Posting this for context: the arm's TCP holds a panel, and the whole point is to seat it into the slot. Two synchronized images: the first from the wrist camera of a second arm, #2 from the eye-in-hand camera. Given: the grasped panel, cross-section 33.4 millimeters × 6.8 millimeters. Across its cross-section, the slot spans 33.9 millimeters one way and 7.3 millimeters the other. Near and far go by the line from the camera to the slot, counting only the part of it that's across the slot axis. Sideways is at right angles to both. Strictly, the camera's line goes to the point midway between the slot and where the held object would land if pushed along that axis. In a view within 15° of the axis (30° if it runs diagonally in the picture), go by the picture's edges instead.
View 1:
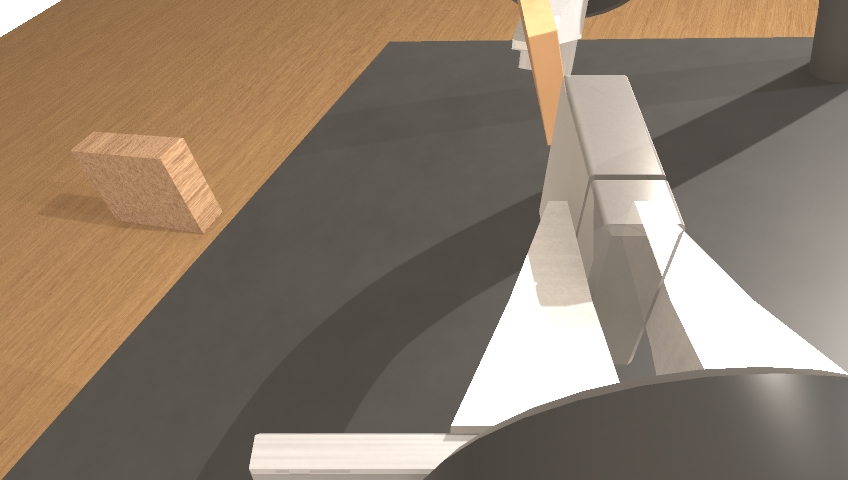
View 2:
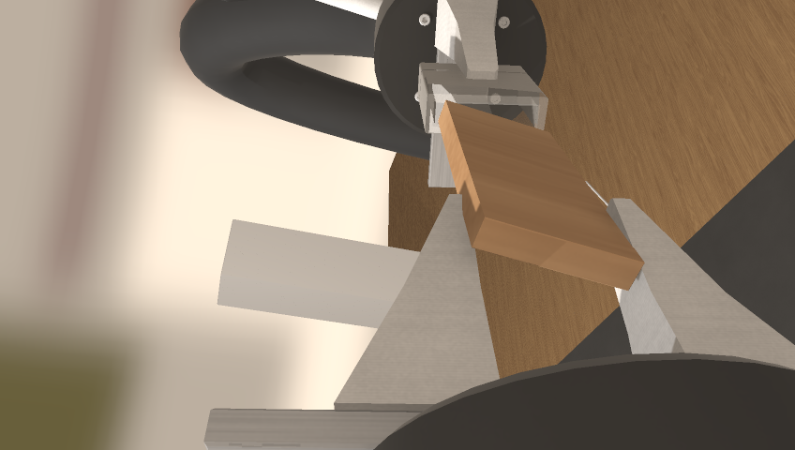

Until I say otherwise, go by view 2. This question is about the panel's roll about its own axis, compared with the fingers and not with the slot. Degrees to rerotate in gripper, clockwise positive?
-16°
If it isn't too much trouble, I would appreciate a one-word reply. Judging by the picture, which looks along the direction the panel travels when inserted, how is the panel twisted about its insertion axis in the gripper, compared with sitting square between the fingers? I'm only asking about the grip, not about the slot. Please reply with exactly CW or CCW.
CW
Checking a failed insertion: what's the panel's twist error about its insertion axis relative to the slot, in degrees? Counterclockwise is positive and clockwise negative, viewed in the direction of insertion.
-16°
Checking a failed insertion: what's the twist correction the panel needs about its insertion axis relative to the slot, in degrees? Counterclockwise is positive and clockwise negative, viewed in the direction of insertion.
16°
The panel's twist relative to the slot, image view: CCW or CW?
CW
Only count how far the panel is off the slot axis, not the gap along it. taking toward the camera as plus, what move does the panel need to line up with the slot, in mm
-3.7 mm
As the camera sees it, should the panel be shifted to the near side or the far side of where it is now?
the far side
